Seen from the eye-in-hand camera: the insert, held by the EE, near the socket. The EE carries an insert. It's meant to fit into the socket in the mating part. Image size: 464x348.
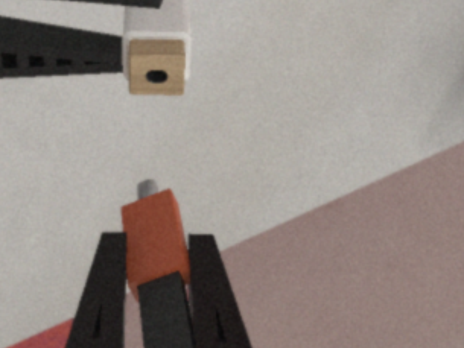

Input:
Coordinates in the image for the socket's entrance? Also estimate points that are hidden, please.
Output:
(156, 76)
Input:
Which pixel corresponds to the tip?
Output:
(146, 186)
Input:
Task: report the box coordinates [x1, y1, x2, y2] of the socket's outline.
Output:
[146, 70, 167, 82]
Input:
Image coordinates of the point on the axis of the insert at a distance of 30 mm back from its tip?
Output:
(168, 334)
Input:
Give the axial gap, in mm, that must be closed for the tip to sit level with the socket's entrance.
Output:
29.2 mm
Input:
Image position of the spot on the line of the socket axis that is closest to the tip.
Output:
(157, 180)
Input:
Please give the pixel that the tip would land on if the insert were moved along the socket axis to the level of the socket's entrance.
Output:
(147, 81)
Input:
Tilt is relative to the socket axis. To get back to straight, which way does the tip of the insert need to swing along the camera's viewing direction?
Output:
Toward the camera
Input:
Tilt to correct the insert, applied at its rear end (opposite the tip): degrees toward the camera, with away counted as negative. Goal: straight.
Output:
-7°
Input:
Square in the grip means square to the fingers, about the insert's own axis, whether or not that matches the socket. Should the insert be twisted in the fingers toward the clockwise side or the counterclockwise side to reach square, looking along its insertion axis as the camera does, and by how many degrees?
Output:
the clockwise side, 23 degrees
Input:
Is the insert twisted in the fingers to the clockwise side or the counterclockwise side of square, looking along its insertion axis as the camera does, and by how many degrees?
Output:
the counterclockwise side, 23 degrees
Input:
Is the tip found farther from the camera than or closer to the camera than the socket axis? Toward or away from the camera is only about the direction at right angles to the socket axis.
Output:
Farther
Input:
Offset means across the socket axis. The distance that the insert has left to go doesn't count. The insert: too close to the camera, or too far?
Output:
Too far
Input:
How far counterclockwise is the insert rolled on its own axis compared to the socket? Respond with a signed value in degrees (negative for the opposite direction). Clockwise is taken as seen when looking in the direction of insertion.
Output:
22
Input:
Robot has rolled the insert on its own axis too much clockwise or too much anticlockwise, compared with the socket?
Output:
anticlockwise
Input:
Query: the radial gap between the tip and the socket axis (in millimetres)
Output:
2.4 mm
